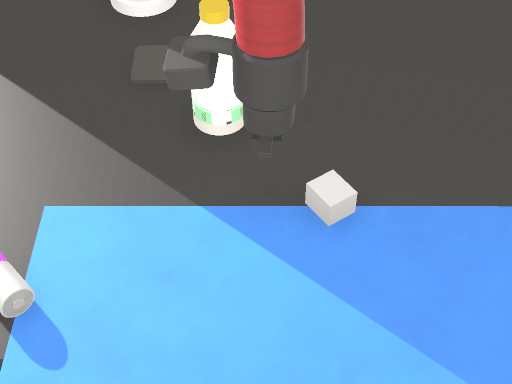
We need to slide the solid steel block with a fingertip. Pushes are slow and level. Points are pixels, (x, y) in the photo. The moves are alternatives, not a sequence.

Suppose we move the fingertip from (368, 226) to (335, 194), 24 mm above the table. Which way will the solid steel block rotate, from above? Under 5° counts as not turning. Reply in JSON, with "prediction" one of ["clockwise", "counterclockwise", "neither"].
{"prediction": "neither"}

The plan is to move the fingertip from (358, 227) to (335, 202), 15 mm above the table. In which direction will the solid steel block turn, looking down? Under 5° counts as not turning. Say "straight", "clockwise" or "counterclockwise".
straight
